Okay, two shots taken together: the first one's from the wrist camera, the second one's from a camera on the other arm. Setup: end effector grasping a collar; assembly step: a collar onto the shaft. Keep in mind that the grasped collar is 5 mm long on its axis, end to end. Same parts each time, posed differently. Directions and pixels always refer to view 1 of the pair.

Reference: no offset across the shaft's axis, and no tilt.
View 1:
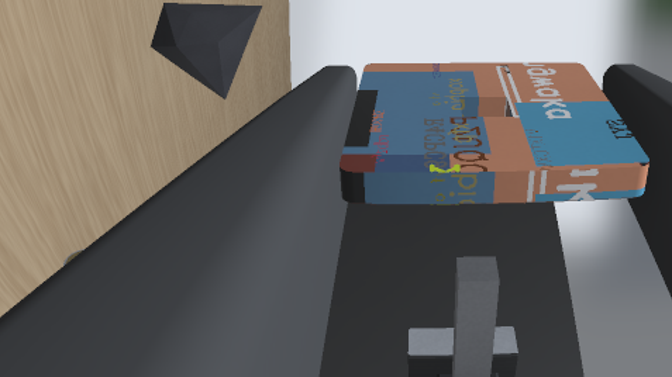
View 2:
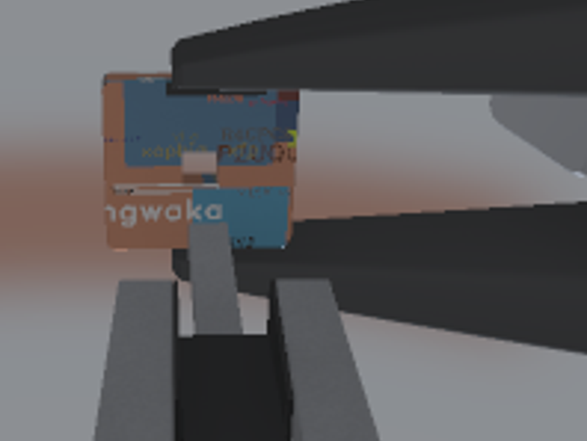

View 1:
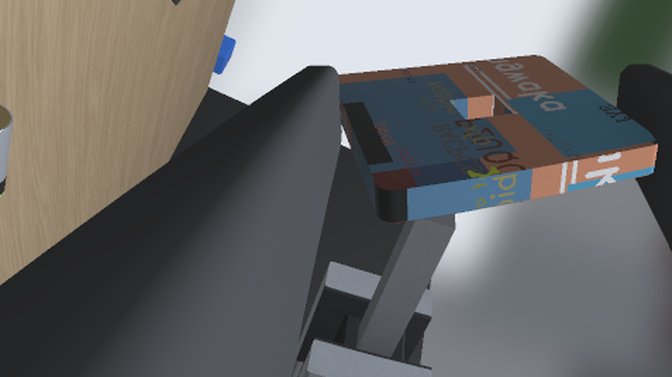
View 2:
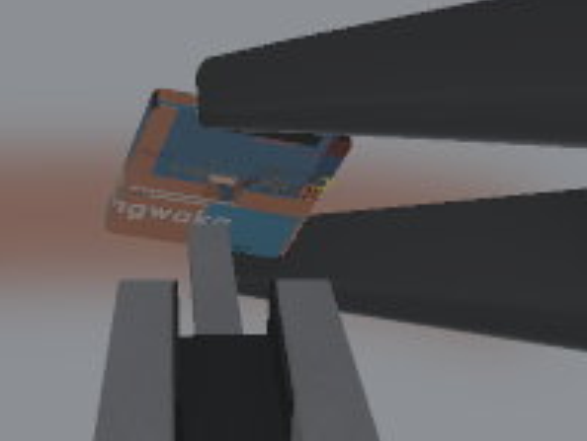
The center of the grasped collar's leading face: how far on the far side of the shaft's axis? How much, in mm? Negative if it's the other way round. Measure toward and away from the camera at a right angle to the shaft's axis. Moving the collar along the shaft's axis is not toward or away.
-4
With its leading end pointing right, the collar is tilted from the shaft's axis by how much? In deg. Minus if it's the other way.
20
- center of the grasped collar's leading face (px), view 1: [479, 135]
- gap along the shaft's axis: 18 mm

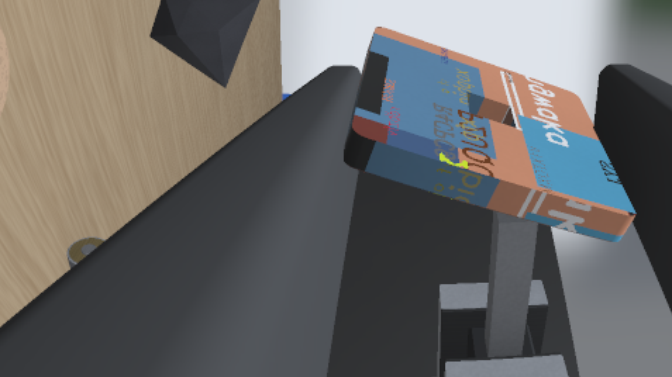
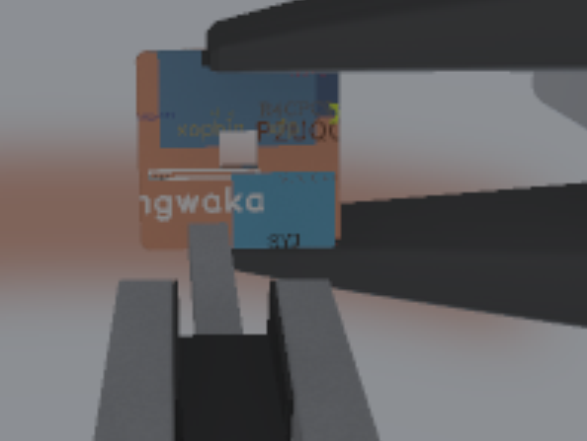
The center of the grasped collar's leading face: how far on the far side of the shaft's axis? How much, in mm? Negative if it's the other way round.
-8
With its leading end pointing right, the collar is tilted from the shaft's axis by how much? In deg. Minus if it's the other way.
-20
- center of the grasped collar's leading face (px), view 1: [478, 135]
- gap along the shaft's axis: 19 mm

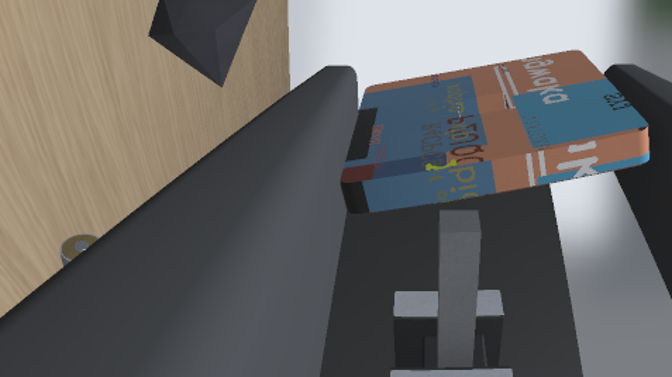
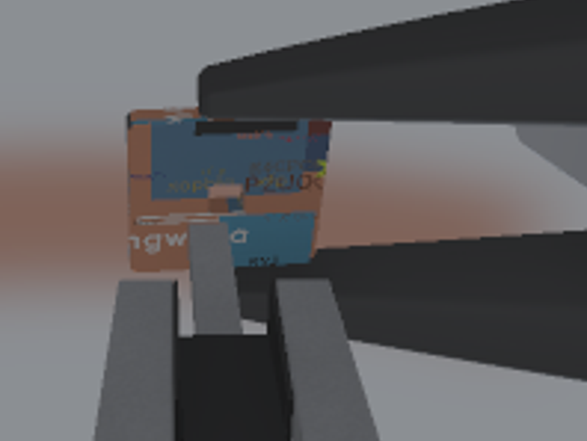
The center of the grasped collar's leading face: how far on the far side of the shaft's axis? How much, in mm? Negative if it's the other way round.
-5
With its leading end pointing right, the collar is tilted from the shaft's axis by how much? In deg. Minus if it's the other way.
11
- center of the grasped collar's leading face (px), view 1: [487, 133]
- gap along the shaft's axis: 20 mm

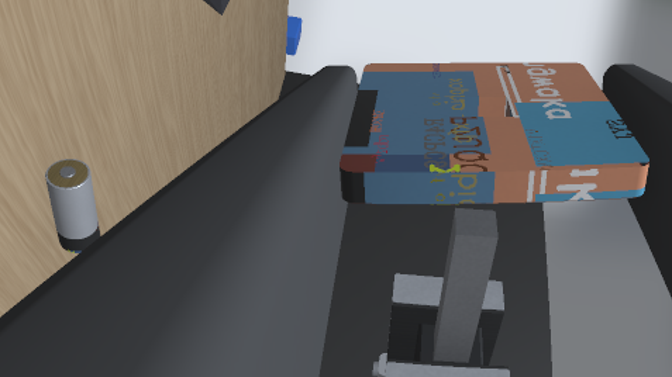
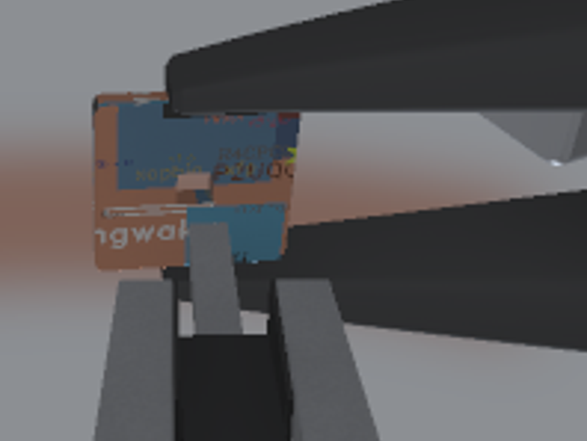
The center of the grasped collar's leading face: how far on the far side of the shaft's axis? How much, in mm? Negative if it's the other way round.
1
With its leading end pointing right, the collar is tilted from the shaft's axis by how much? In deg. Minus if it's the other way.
6
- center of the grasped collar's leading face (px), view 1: [484, 135]
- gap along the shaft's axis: 16 mm

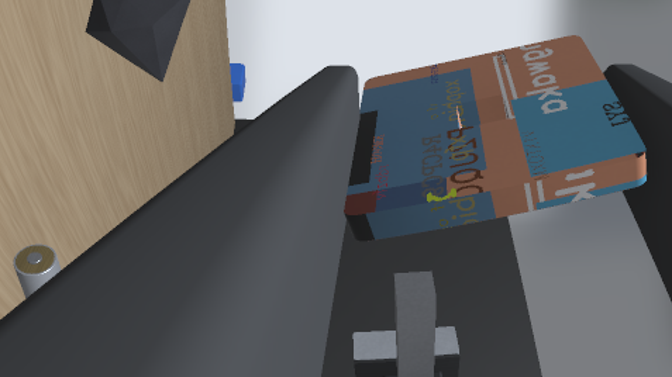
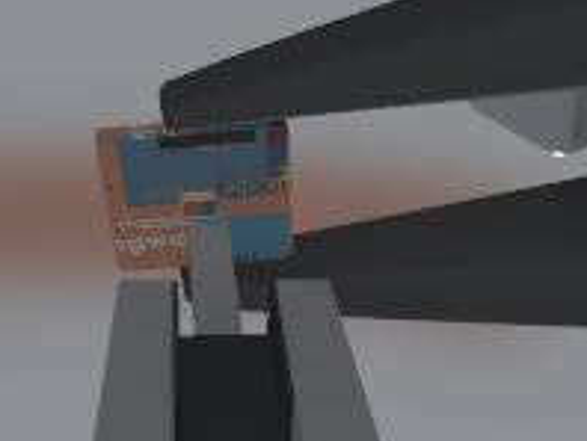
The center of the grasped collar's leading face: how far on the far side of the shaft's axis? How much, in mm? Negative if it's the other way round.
2
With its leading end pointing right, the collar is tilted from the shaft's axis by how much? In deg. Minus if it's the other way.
13
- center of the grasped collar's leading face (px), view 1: [487, 137]
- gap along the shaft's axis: 30 mm
